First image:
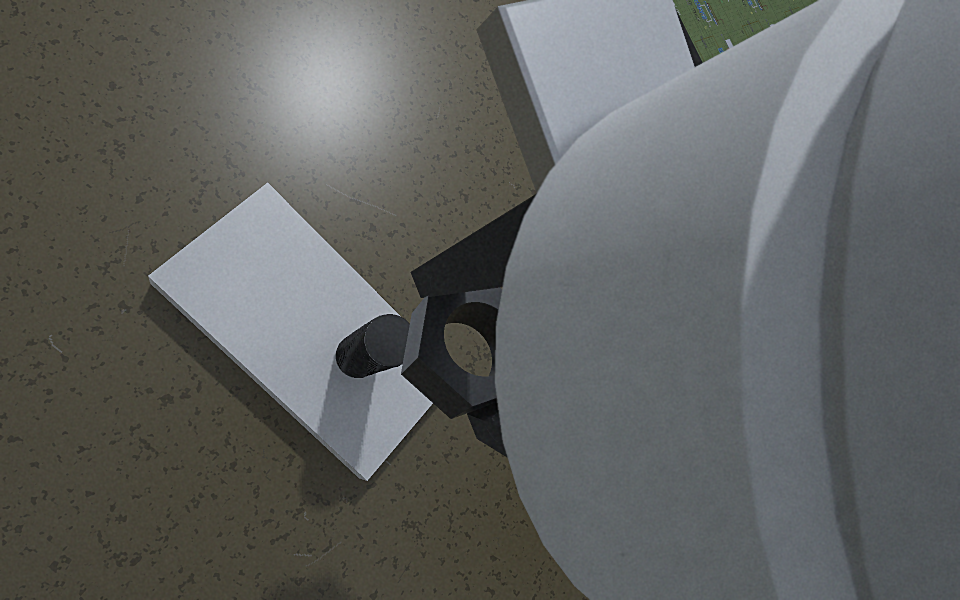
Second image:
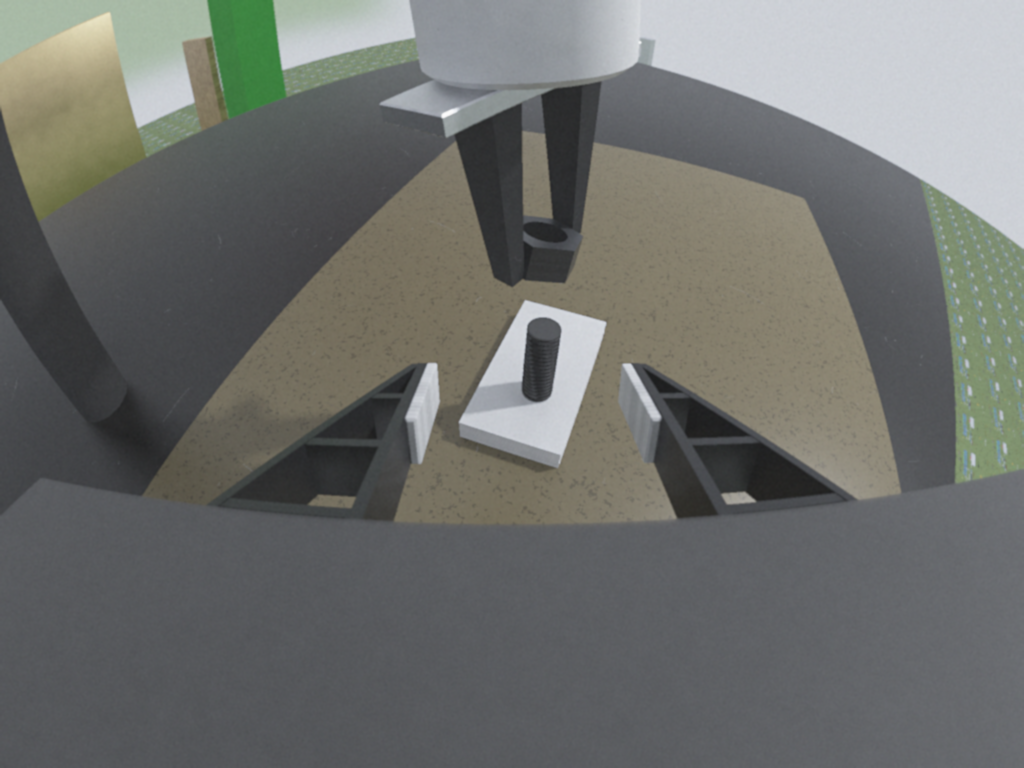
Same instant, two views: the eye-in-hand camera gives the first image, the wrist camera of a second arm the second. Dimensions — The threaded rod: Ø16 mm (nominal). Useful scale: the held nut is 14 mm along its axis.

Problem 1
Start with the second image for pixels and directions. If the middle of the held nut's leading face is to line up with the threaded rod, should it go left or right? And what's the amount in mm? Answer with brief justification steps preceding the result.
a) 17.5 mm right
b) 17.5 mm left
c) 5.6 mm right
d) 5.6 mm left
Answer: Leading end at (536, 264), threaded rod at (544, 327)
Gap along the axis ≈ 39.1 mm
Pushed straight on, it lands at (530, 339)
Its miss has a component of 13.1 px left
Scale that way ≈ 2.33 px/mm
Offset = 13.1 / 2.33 = 5.6 mm
Final answer: c
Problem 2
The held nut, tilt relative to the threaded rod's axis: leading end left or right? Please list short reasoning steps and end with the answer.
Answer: Leading end at (536, 264)
10 mm back along its center line: (542, 240)
If it were straight, that would be at (539, 241)
The difference has a component of 3.8 px right
At about 2.8 px/mm, that's 3.8 / 2.8 = 1.4 mm
Its tail end leans asin(1.4 / 10) = 8° that way, so its leading end points left
Final answer: left
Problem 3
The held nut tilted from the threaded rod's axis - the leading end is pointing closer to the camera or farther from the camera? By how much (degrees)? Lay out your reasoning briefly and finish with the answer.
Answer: If it were straight, the held nut would be seen about 55° from end-on
It's seen about 62° from end-on
Its tail end leans 62 - 55 = 7° farther from the camera, so its leading end points closer to the camera
Final answer: closer, 7°
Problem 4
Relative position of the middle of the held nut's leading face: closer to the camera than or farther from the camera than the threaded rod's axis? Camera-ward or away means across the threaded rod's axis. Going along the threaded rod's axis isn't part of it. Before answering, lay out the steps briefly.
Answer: The second image: leading end at (536, 264), threaded rod at (544, 327)
The first image: leading end at (459, 356), threaded rod at (391, 339)
Let g be the gap along the axis, d the offset away from the second image's camera, and s the offset to the right in the second image
s ≈ -5.6 mm
In the second image it looks 23.2 mm out along the axis: 0.74 g + 0.67 d + 0.01 s = 23.2
In the first image it looks 10.3 mm across the axis (down is positive): -0.83 d - 0.55 s = 10.3
Solving: g = 39.3 mm, d = -8.7 mm
Final answer: closer
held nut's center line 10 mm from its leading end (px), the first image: (474, 343)
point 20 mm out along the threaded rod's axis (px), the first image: (413, 329)
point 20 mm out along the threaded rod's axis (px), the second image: (548, 291)
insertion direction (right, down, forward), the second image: [-0.04, 0.66, 0.75]
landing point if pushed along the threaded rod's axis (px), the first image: (407, 371)
